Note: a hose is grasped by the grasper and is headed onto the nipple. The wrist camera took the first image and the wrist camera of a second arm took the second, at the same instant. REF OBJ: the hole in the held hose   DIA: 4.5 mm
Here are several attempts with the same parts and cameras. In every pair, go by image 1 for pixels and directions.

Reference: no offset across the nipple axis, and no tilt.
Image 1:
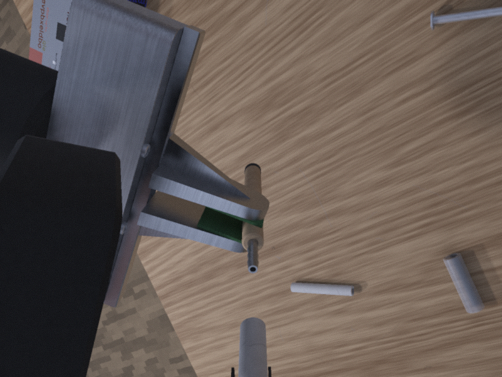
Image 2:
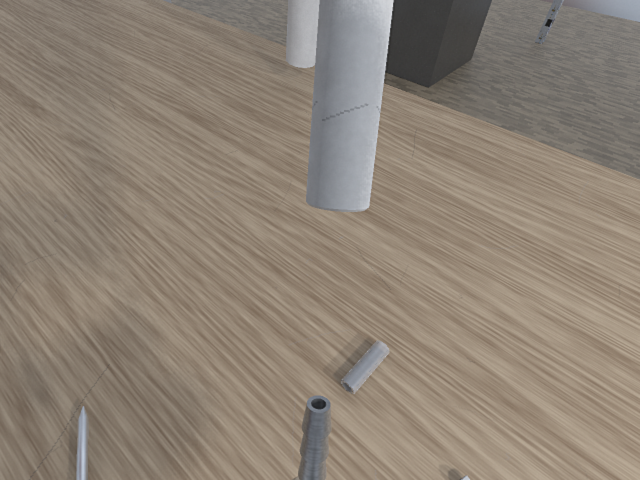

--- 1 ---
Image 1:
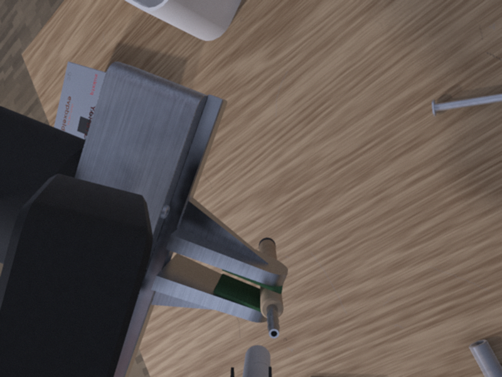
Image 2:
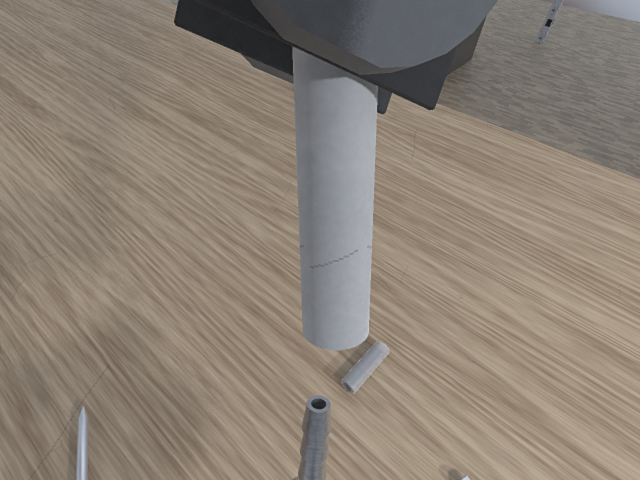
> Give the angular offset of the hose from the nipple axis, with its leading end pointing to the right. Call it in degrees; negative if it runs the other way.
2
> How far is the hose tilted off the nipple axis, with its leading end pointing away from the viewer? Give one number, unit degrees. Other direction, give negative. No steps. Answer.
6
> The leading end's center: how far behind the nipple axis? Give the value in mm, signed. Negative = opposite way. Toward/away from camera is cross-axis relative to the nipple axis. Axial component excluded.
-1.1
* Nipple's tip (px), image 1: (274, 333)

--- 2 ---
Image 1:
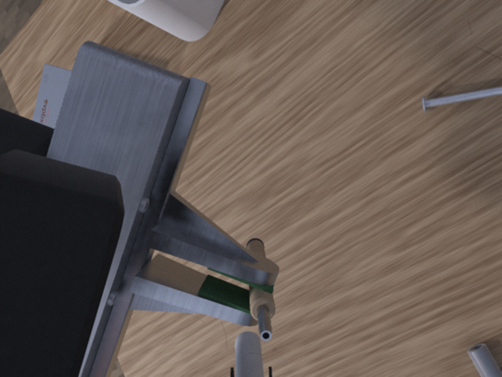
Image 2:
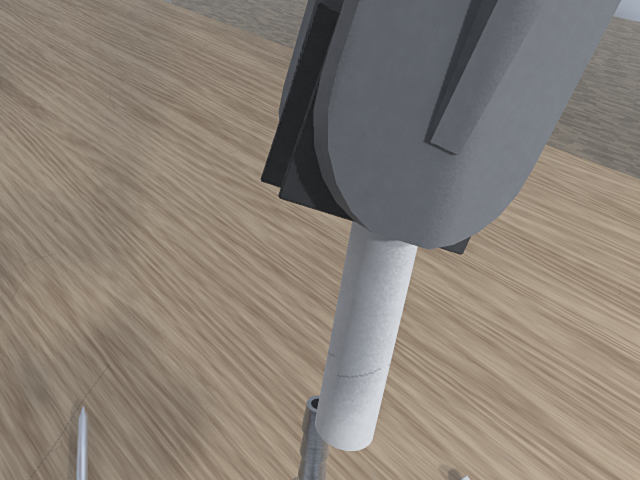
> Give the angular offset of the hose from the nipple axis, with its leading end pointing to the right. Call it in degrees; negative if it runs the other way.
0
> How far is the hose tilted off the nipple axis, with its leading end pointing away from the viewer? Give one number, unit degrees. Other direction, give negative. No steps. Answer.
-5
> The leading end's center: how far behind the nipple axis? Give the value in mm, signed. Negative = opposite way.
1.1
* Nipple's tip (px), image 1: (266, 335)
